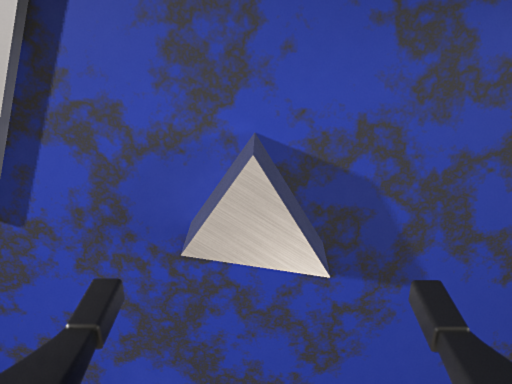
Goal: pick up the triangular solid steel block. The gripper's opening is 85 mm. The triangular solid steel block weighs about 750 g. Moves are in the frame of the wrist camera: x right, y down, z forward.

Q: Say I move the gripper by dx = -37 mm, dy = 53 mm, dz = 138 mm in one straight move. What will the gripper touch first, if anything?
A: Nothing

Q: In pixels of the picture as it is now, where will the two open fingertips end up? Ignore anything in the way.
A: (128, 329) and (270, 330)

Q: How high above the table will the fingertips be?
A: 31 mm
